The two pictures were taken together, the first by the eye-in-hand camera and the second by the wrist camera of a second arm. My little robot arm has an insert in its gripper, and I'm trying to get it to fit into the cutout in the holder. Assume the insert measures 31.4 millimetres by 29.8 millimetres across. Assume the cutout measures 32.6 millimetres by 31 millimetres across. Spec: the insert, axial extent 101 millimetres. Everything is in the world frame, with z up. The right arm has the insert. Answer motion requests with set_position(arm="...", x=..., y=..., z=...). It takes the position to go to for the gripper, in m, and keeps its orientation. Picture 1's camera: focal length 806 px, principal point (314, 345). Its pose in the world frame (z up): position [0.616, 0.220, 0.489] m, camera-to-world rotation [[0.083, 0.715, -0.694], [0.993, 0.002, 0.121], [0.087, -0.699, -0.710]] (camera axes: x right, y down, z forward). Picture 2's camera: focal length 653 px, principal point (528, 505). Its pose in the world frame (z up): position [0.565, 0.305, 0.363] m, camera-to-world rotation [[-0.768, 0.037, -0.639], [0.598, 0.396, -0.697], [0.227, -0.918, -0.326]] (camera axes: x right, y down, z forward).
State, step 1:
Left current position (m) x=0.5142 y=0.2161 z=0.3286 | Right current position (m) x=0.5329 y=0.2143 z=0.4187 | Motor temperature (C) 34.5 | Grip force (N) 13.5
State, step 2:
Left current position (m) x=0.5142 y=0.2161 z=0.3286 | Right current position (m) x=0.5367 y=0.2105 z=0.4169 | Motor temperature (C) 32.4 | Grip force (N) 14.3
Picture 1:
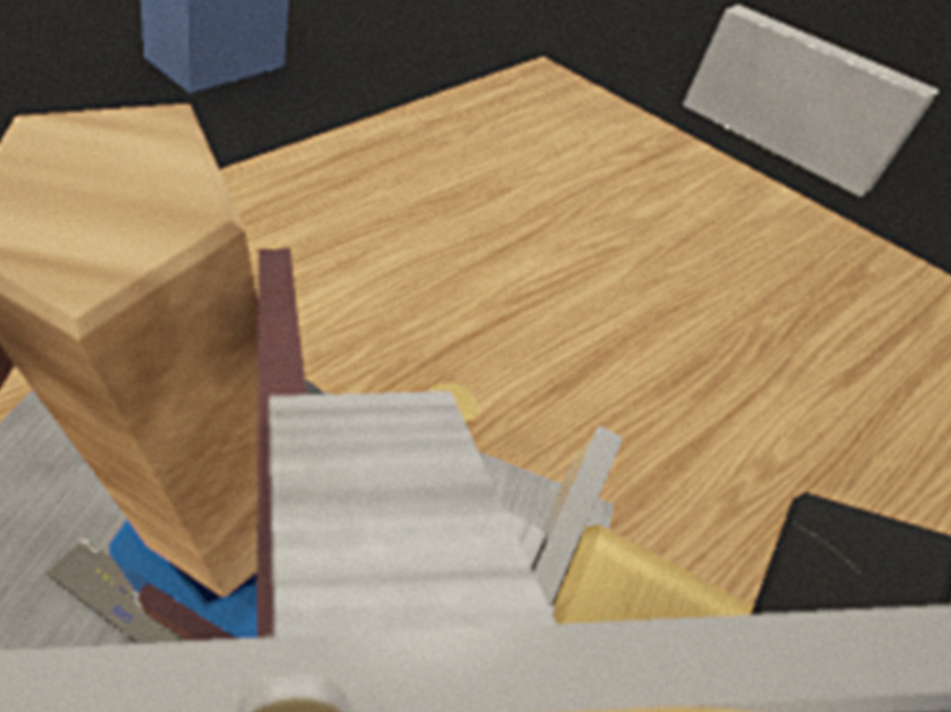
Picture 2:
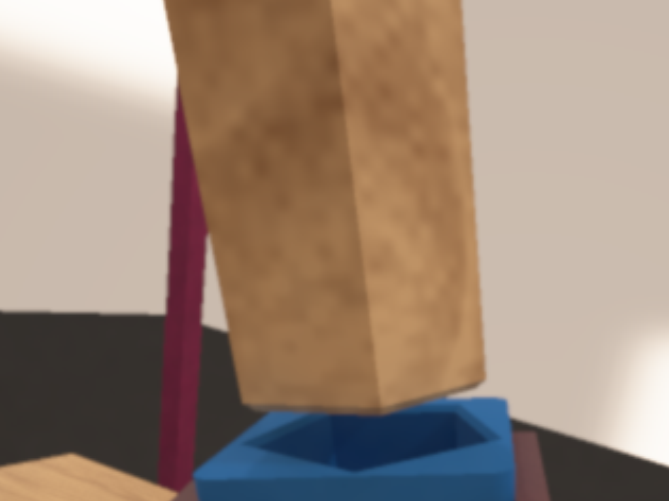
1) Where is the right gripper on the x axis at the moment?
0.5367
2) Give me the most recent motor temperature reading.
32.4 C
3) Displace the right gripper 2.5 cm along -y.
set_position(arm="right", x=0.5367, y=0.1855, z=0.4169)
